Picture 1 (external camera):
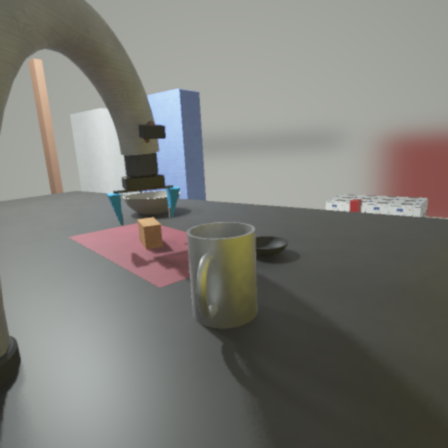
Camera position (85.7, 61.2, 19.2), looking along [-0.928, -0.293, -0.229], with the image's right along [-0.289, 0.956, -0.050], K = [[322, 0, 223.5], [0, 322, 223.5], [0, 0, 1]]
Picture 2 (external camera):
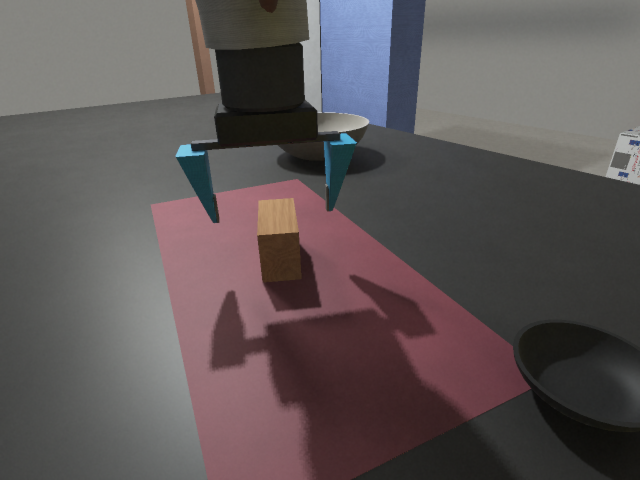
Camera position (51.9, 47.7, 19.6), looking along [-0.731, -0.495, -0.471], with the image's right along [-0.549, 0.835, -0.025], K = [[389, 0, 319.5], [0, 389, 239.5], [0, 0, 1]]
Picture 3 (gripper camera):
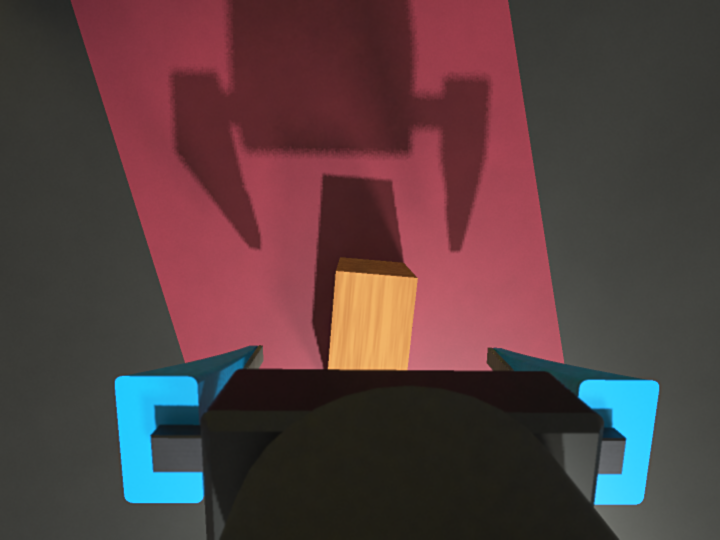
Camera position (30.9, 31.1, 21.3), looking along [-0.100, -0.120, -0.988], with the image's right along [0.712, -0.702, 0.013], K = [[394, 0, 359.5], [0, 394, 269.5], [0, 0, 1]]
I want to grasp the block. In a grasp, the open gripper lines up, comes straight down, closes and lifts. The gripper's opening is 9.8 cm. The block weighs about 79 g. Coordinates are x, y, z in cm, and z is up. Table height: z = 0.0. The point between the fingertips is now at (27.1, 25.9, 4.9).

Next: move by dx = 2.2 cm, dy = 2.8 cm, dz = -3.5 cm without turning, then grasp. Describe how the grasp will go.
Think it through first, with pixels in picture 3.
Open fingertips: (268, 261) and (459, 263)
Their height above the table: 1.4 cm
Way in: clear.
The fingers overlap it by 3.4 cm from their tips.
Width at the pads: 3.4 cm
Once gripped, the pads press on it head-on.
Weight: about 79 g
Center of mass: (366, 342), 3.9 cm horizontally from the middle of where it's gripped
The pads can hold that.
Answer: It's held firmly, and lifts cleanly.

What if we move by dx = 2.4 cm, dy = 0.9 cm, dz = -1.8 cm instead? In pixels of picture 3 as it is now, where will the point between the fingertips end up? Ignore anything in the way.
(396, 293)

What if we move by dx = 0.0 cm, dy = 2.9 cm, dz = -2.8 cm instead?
(331, 294)

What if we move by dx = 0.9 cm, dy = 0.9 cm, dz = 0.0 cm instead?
(376, 326)

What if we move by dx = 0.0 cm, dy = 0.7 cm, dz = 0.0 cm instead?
(364, 343)

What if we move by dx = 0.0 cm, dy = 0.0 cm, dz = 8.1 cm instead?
(393, 480)

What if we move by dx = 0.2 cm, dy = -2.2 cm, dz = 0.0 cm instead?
(413, 384)
